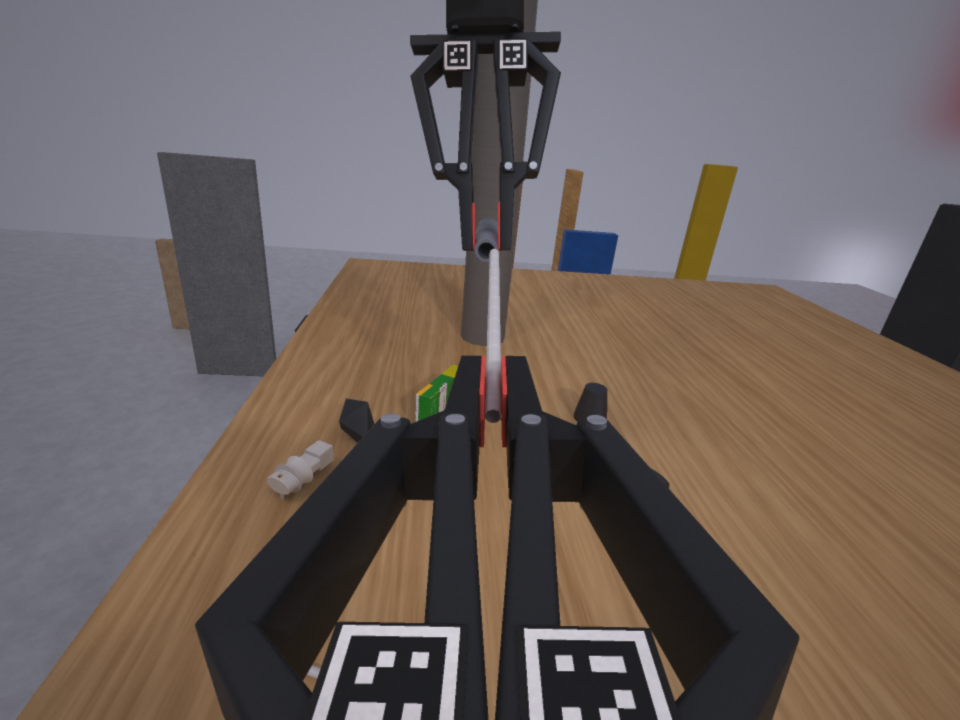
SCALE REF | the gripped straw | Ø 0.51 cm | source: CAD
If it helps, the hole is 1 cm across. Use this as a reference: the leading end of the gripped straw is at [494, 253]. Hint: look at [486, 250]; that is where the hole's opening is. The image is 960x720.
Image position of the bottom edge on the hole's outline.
[486, 258]
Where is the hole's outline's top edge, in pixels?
[486, 242]
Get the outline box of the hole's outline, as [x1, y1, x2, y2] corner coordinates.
[478, 242, 494, 258]
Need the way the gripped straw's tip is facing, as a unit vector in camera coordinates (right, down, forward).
[0.03, -0.52, 0.85]
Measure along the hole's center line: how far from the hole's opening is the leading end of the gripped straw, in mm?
Can't tell exactly when looking along the axis: about 10 to 42 mm. A look from the side would help.
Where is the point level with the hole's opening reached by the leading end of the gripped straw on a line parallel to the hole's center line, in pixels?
[494, 245]
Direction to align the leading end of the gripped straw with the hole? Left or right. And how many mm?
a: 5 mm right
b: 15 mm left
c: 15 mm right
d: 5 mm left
d
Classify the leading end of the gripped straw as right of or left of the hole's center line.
Right
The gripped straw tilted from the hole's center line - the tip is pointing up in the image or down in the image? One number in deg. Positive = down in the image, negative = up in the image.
-9
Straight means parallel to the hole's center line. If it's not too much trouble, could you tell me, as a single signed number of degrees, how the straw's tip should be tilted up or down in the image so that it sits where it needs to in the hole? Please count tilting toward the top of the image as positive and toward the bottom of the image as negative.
-9°
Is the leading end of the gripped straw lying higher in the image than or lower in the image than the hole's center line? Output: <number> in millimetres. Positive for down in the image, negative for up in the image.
-3
